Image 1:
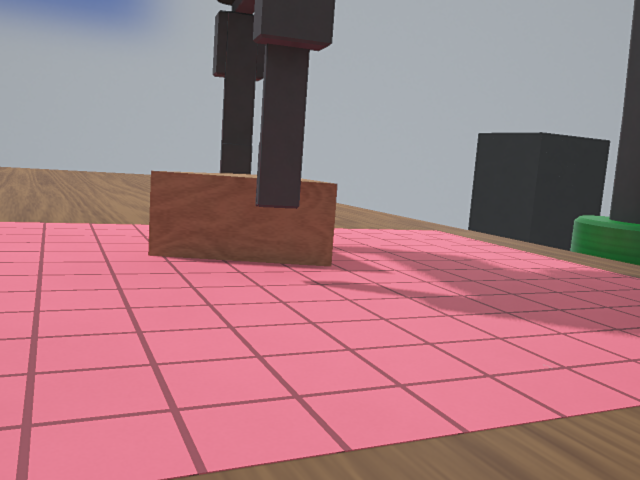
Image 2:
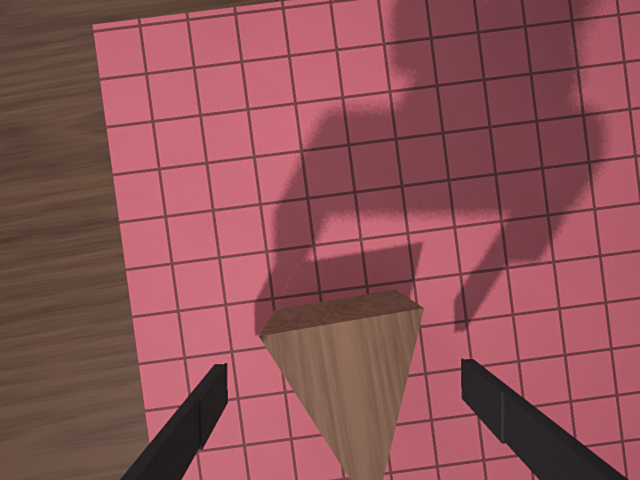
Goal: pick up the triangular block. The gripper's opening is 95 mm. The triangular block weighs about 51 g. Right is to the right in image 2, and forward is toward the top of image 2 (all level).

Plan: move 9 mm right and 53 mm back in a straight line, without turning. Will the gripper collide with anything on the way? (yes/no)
no
